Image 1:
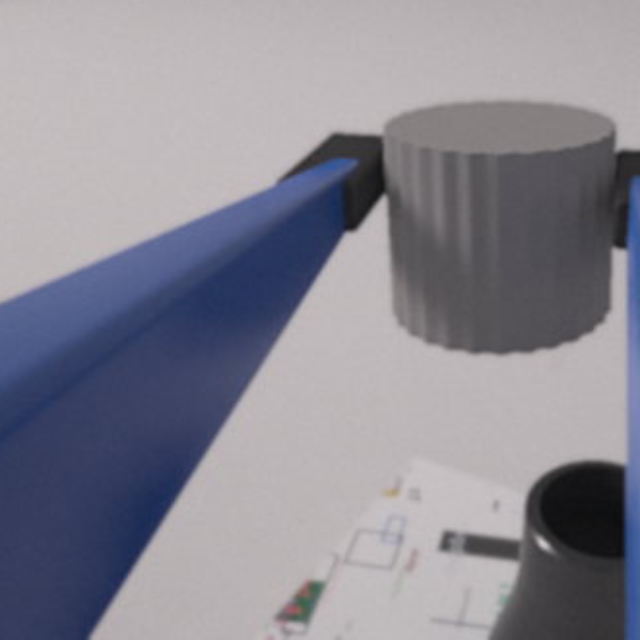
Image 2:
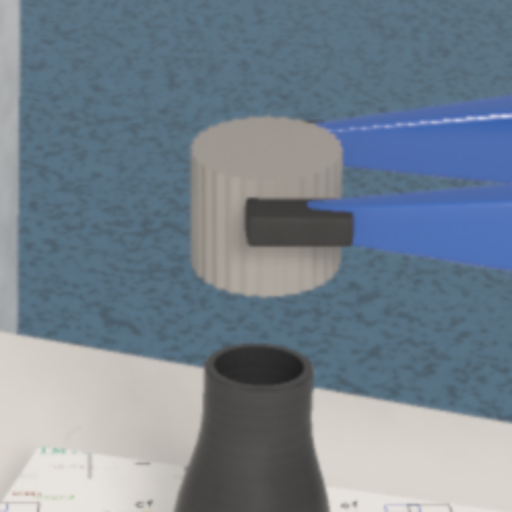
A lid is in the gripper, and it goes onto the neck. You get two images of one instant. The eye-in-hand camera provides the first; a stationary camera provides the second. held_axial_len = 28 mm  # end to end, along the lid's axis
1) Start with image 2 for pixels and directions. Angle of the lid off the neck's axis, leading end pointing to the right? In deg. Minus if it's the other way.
2
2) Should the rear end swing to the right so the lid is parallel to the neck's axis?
yes
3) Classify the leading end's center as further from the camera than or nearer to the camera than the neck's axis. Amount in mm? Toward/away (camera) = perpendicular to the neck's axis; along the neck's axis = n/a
nearer, 18.9 mm
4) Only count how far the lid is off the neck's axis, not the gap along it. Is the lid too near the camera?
Yes
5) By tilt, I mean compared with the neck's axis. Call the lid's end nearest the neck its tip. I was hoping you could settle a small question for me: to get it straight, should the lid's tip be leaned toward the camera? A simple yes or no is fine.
Yes
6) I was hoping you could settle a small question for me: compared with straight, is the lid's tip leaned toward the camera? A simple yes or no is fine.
No
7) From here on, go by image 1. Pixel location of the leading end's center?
[502, 302]
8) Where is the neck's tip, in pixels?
[603, 509]
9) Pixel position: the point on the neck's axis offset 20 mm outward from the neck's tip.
[617, 403]
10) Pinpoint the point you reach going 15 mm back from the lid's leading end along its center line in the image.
[501, 207]
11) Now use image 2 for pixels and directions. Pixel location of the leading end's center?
[265, 261]
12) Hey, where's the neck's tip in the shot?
[259, 365]
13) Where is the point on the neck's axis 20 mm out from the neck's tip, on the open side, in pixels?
[262, 286]
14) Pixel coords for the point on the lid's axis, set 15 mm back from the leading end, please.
[266, 199]
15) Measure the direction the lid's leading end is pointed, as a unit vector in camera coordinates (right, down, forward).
[0.00, 0.92, 0.40]
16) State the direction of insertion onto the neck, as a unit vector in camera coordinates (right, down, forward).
[-0.04, 0.95, 0.32]
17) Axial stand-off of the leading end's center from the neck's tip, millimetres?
34.4 mm
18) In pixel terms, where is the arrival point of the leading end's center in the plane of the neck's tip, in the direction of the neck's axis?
[259, 402]
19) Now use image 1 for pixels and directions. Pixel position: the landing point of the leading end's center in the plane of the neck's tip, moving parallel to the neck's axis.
[488, 489]
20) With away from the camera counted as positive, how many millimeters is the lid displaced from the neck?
1.7 mm
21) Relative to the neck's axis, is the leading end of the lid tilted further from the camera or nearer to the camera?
nearer
